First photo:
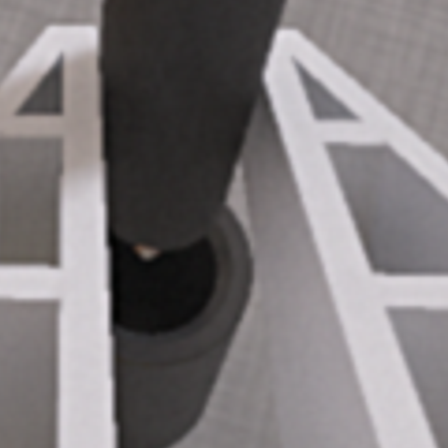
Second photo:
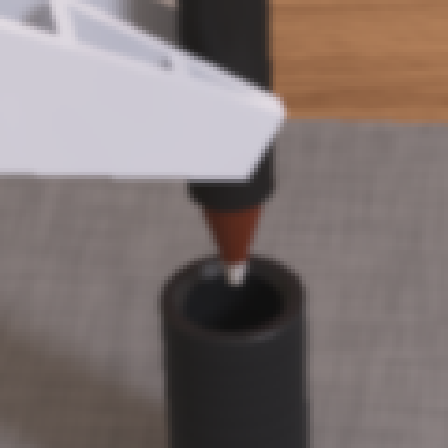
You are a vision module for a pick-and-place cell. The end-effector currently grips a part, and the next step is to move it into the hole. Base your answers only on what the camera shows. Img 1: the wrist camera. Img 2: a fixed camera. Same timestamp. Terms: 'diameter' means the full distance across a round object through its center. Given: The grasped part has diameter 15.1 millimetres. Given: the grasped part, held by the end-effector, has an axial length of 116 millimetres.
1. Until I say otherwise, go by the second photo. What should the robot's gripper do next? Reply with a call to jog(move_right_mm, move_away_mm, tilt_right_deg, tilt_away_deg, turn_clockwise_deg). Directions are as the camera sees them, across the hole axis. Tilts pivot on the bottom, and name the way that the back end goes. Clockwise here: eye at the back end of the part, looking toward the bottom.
jog(-0.6, -0.6, 0, 0, 0)
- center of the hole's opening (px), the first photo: (149, 262)
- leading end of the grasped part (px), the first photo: (146, 249)
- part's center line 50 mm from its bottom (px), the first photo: (182, 52)
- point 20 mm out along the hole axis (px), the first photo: (161, 199)
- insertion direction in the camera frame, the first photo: [0.01, 0.51, 0.86]
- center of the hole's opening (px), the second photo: (232, 295)
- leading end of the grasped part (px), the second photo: (235, 282)
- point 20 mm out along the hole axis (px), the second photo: (228, 202)
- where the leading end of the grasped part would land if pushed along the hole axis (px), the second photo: (235, 293)
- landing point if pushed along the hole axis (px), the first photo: (145, 257)

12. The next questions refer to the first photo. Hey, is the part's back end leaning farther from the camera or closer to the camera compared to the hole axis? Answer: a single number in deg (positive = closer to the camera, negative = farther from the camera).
0
